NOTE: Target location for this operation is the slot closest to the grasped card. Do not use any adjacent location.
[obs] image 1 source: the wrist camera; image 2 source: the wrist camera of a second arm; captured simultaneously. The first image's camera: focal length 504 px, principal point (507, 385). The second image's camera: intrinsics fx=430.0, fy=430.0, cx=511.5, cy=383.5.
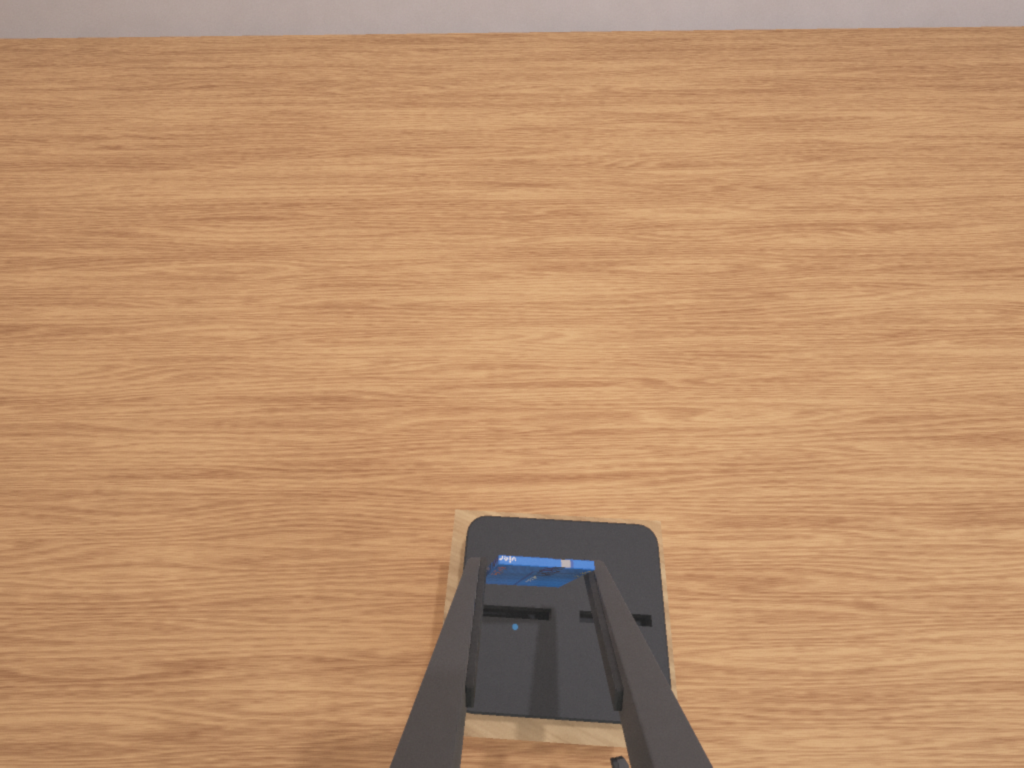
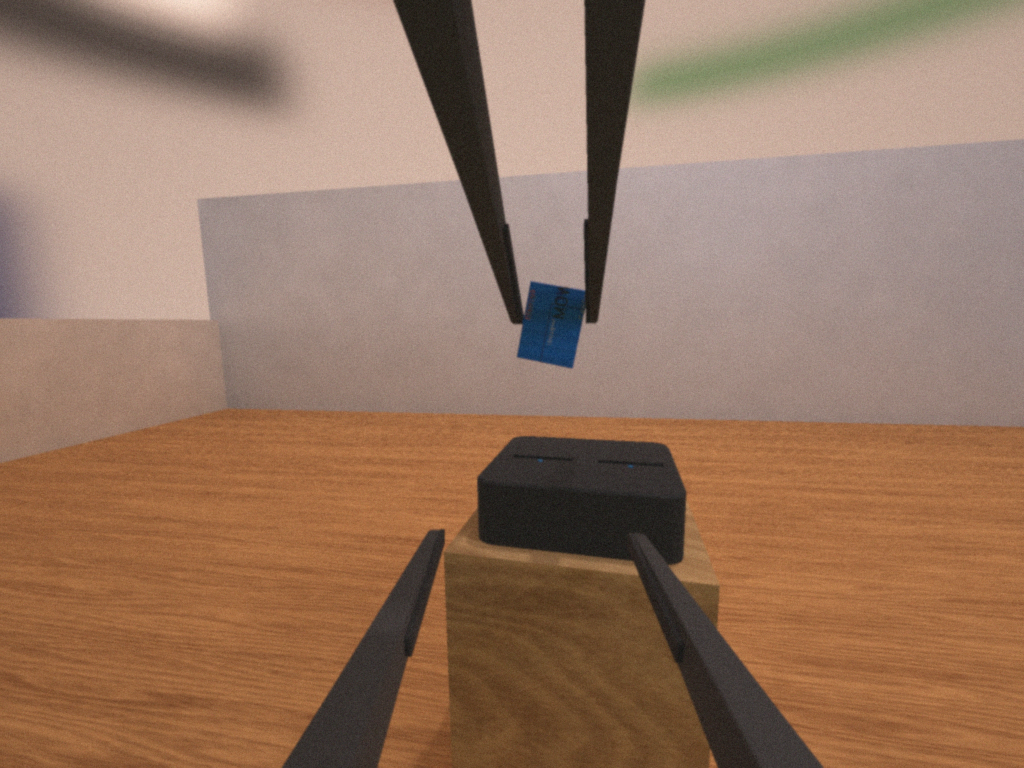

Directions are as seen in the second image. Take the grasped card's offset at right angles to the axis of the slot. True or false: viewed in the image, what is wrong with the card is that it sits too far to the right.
True

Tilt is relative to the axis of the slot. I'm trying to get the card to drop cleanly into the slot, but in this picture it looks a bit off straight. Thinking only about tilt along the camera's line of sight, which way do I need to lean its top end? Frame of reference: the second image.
Away from the camera

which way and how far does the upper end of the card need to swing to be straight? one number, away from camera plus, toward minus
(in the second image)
+2°

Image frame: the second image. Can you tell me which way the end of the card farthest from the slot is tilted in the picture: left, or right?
Right

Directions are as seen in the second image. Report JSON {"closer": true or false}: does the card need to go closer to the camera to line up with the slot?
{"closer": true}
